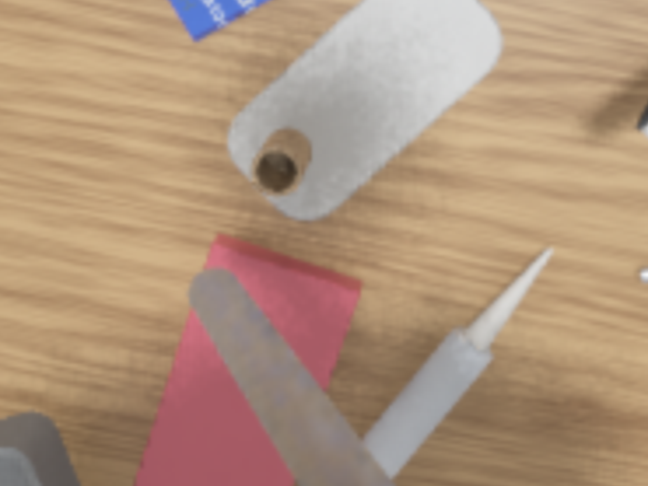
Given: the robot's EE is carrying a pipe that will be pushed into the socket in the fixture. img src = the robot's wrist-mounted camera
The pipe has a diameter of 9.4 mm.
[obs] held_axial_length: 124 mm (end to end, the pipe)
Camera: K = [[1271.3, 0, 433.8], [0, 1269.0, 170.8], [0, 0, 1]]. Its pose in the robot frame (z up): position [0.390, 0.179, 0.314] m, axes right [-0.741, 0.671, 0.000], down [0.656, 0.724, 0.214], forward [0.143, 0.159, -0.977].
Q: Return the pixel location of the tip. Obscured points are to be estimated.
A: (214, 292)

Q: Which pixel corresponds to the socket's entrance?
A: (276, 171)

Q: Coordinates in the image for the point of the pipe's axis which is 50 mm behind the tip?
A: (282, 392)

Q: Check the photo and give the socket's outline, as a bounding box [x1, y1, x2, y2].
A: [256, 151, 296, 191]

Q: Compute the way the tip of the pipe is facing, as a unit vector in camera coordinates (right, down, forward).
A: [-0.35, -0.19, 0.92]

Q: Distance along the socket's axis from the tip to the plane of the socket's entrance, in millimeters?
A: Can't tell exactly when looking along the axis: about 81 to 113 mm. A side view would help.

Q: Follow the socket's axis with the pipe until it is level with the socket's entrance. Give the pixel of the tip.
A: (274, 183)

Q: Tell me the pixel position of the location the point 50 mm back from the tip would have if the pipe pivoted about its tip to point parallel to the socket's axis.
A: (153, 403)

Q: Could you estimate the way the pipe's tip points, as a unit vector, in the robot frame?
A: [0.26, -0.23, -0.94]

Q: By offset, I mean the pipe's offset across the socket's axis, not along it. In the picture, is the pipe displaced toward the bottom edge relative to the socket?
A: Yes

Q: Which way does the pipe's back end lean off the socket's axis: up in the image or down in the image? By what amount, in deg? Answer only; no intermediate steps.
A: up, 0.3 degrees

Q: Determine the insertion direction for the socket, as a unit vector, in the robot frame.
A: [0.00, 0.00, -1.00]

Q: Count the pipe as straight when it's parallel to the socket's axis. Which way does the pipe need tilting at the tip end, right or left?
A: Right

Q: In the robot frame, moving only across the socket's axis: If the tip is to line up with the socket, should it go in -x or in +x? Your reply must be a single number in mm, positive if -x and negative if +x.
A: 2.3

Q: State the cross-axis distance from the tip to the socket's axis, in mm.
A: 2.9 mm
